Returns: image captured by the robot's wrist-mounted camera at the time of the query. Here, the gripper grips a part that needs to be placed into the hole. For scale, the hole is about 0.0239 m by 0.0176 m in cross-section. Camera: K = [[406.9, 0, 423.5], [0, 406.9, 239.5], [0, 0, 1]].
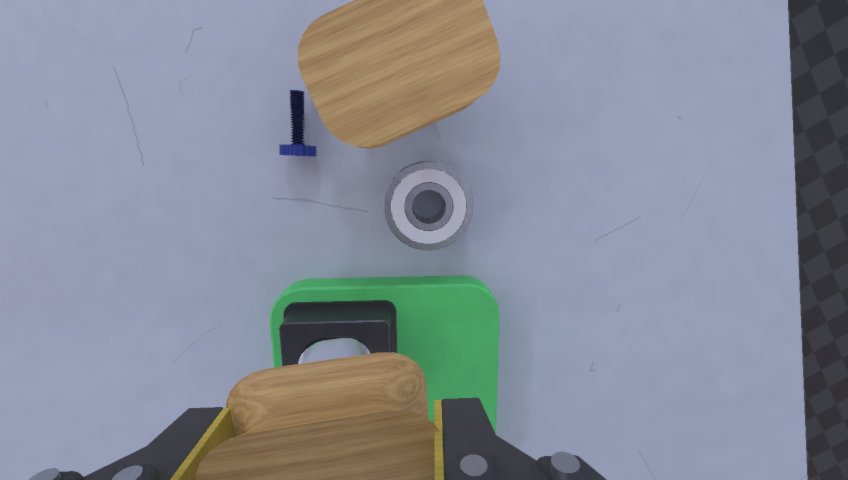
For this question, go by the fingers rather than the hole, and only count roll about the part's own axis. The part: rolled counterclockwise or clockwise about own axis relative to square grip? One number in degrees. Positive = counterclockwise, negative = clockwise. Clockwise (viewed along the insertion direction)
-0.3
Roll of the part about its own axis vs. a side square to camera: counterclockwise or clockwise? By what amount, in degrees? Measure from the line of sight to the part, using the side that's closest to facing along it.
counterclockwise, 9.2°
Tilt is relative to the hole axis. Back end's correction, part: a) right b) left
b
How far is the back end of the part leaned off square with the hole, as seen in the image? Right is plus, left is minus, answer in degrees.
8.5°
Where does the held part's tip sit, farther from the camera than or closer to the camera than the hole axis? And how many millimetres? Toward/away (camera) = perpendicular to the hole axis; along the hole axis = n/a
closer, 7.3 mm
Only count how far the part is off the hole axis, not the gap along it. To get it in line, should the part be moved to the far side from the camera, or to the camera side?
To the far side from the camera, 7.3 mm.
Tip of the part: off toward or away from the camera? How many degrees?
Toward, 3.3°
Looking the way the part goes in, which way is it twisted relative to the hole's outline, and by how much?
Counterclockwise, 3.3°
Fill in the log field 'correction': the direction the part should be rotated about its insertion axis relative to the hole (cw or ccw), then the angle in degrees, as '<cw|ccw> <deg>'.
cw 3.3
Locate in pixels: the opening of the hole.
(336, 363)
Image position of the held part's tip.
(335, 357)
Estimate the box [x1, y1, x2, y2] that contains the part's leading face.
[304, 337, 366, 377]
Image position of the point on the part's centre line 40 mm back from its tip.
(330, 467)
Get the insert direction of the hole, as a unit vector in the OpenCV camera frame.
[-0.05, -0.20, 0.98]
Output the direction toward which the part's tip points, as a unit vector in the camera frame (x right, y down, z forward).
[-0.17, -0.30, 0.94]
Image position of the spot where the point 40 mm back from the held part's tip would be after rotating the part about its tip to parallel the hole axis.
(304, 453)
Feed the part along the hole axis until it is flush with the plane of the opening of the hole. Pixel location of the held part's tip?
(340, 342)
